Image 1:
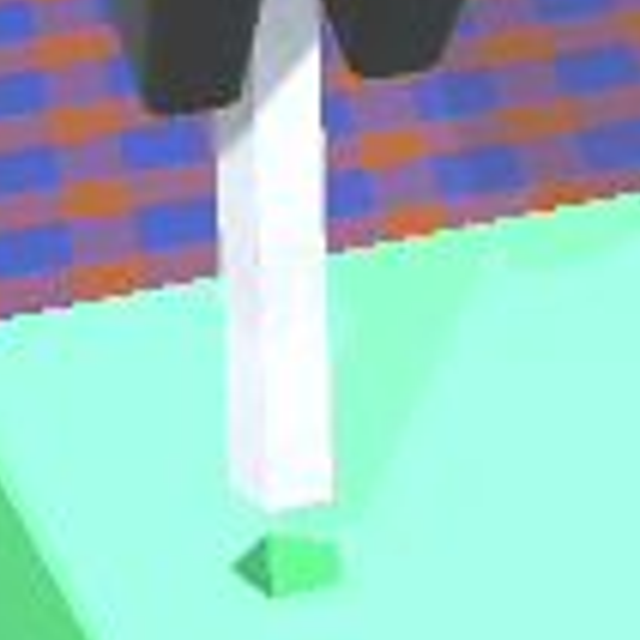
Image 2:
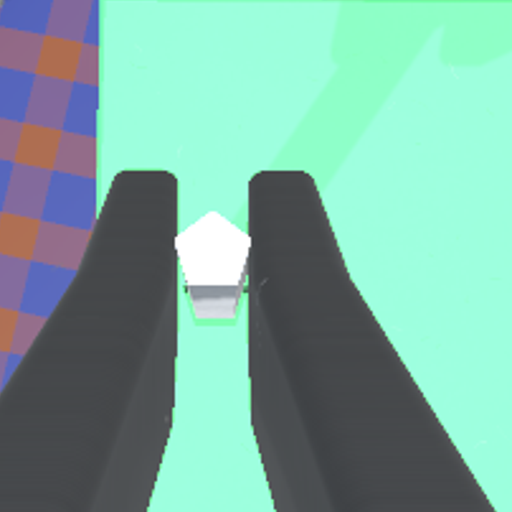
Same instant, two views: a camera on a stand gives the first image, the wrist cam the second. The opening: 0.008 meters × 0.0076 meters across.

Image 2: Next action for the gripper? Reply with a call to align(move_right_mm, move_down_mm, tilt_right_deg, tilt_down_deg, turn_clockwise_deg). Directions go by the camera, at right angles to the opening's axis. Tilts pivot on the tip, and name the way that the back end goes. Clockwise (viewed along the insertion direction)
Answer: align(0.0, 0.2, 0, 0, 0)
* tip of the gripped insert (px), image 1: x=285, y=481
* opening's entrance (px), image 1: x=289, y=565
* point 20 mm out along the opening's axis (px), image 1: x=281, y=312
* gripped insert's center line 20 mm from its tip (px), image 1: x=276, y=222
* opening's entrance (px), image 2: x=215, y=297
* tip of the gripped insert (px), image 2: x=215, y=291
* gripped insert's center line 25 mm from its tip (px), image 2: x=214, y=274
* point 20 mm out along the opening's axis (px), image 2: x=215, y=285
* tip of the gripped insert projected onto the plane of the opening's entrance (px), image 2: x=215, y=295
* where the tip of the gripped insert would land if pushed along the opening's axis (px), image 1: x=288, y=563
